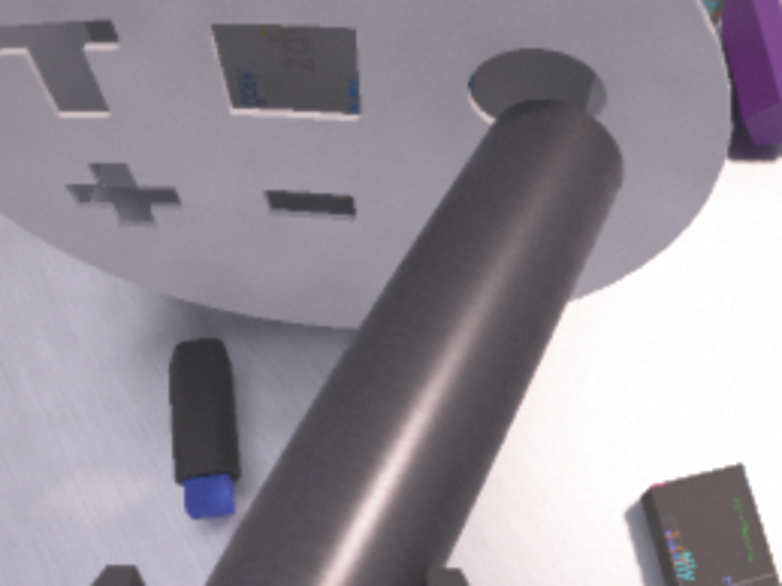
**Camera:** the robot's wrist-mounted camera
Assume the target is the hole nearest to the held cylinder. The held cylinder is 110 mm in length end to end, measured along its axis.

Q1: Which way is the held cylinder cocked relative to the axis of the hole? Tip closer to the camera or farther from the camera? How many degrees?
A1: farther, 15 deg

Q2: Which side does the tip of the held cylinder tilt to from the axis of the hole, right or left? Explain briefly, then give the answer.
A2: Tip at (558, 152)
50 mm back along its center line: (433, 379)
If it were straight, that would be at (541, 448)
The difference has a component of 109.0 px left
At about 7.68 px/mm, that's 109.0 / 7.68 = 14.2 mm
Its rear end leans asin(14.2 / 50) = 16° that way, so its tip points right
Answer: right

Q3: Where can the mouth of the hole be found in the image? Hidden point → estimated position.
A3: (536, 95)

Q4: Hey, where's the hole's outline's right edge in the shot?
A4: (606, 100)

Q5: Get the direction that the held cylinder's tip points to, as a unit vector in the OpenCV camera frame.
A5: [0.40, -0.81, 0.44]

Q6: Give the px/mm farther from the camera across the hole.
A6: 3.8

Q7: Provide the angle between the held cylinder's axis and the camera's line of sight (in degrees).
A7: 40 deg

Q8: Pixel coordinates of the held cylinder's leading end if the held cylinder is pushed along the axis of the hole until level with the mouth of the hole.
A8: (561, 99)

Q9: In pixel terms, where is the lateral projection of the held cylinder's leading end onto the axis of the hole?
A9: (533, 148)
